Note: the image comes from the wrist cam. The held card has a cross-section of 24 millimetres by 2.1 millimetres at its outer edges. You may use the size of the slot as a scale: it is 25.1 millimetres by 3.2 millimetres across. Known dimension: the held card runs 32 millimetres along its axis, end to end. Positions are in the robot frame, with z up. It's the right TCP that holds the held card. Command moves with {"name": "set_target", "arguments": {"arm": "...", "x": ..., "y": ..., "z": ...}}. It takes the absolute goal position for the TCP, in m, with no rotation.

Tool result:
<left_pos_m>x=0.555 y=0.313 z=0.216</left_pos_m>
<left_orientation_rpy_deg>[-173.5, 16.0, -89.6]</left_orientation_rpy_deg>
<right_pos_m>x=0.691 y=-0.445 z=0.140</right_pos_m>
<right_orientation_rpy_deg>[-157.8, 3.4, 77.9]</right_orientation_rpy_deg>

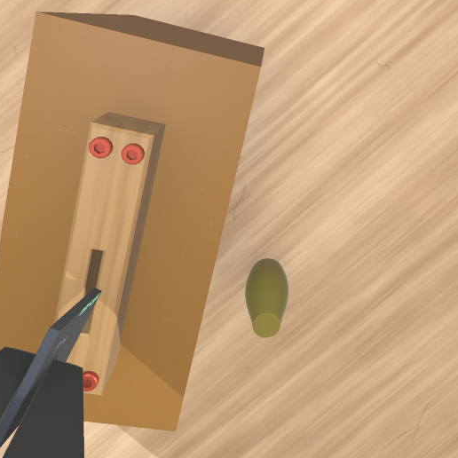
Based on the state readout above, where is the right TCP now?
x=0.691 y=-0.445 z=0.140
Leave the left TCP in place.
{"name": "set_target", "arguments": {"arm": "left", "x": 0.555, "y": 0.313, "z": 0.216}}
